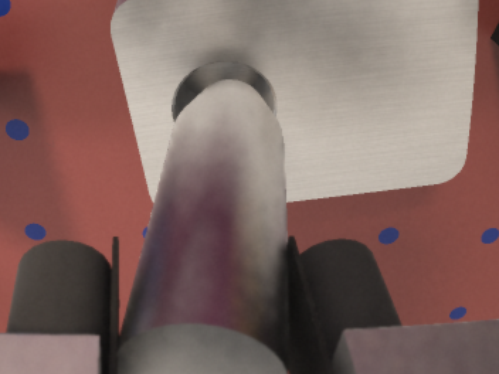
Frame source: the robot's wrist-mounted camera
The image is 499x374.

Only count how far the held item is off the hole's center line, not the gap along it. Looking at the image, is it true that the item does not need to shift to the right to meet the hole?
Yes
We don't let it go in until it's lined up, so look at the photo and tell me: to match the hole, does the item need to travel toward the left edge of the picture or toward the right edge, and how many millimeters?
Toward the left edge, 1.1 mm
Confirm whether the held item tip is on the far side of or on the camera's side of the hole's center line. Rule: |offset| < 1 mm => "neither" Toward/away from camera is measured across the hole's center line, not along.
Camera's side
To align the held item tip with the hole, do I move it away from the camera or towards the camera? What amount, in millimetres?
Away, 3.6 mm
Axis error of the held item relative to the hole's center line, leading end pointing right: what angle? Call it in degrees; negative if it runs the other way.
6
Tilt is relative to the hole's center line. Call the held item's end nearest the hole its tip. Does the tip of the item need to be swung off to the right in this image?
No.
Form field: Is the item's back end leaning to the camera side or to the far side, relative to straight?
The back end leans 2° to the camera side.
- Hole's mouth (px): [224, 109]
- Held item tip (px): [230, 111]
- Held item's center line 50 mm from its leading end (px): [210, 296]
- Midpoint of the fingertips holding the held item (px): [201, 271]
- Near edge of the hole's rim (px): [219, 63]
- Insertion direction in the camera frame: [0.08, -0.61, 0.79]
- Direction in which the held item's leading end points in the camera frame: [0.19, -0.60, 0.78]
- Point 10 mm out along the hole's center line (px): [227, 133]
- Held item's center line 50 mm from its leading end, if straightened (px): [250, 302]
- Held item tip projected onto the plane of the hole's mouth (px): [228, 93]
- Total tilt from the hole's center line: 6°
